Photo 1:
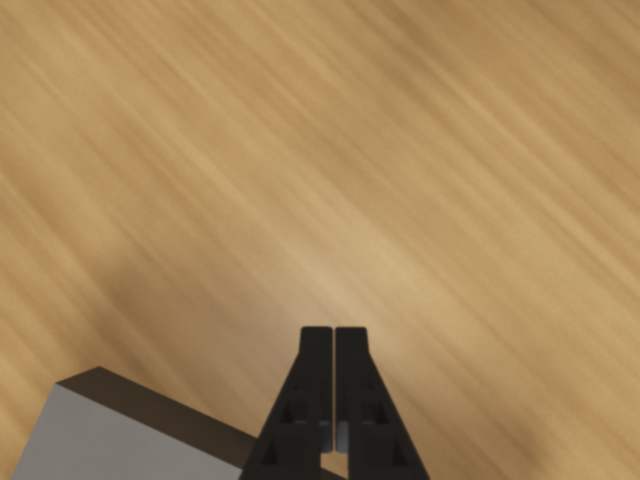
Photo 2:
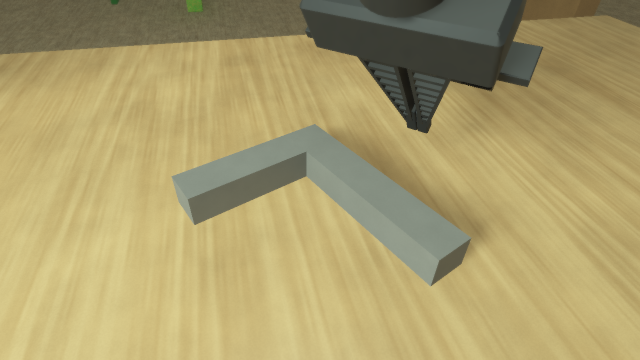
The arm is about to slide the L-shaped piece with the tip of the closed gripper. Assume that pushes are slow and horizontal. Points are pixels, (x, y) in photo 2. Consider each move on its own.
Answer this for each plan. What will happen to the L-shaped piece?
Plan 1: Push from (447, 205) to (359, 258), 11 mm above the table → It slides, and turns clockwise by about 35° (seen from above).
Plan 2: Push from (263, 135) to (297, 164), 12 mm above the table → It slides along with almost no turn.
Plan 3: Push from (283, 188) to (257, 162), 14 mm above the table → It slides, and turns clockwise by about 10° (seen from above).
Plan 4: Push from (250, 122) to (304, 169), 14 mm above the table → It slides along with almost no turn.
